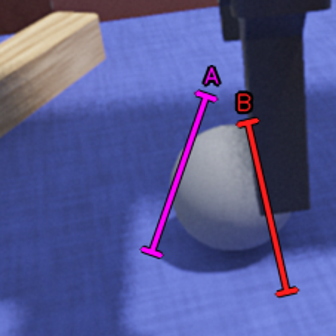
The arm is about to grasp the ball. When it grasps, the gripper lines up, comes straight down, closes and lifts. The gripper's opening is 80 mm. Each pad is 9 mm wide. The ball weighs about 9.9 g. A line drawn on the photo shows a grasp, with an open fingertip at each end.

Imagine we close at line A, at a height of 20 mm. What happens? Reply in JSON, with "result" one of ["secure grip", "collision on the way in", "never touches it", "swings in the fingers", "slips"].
{"result": "slips"}
